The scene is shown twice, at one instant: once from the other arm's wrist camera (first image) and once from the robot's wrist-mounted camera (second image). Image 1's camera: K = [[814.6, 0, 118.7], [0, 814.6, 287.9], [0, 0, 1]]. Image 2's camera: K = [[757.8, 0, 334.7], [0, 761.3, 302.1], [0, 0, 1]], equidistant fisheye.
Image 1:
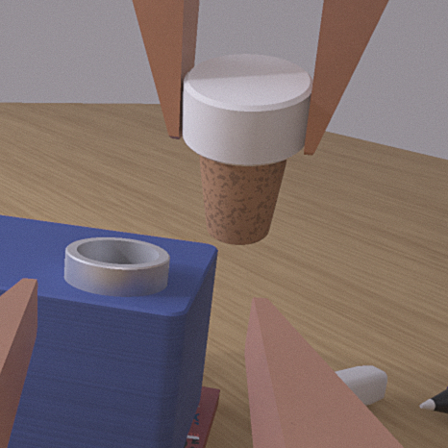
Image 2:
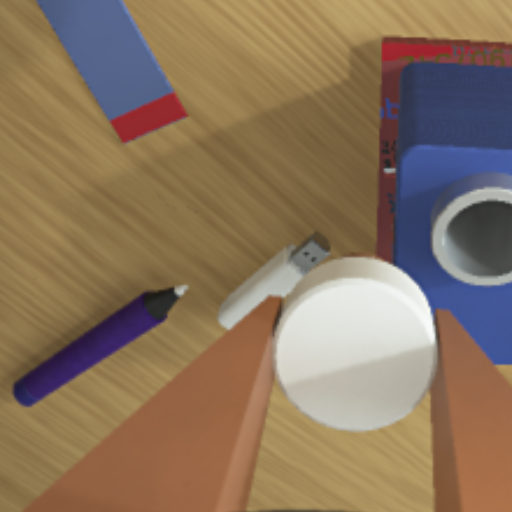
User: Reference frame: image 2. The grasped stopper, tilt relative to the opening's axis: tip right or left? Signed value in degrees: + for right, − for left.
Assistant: -3
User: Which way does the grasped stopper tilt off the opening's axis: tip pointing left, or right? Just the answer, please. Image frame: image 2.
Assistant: Left
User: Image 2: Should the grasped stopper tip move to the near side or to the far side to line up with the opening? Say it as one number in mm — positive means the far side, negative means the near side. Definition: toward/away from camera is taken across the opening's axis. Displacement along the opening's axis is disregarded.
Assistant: -6
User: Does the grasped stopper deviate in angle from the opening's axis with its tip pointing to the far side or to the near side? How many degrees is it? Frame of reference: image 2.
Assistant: 20° to the far side
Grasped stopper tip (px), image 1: (237, 226)
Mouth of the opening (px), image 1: (117, 251)
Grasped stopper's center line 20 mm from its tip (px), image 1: (242, 162)
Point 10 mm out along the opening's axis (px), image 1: (120, 216)
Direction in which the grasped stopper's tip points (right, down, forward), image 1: [0.03, 0.78, 0.62]
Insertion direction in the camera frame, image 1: [-0.07, 0.94, 0.33]
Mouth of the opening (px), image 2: (490, 240)
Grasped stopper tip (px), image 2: (360, 286)
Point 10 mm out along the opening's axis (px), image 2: (494, 265)
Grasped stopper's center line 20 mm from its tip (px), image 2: (357, 316)
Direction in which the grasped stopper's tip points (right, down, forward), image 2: [0.06, -0.33, 0.94]
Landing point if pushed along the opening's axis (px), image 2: (361, 263)
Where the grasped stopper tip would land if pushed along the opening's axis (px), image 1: (233, 258)
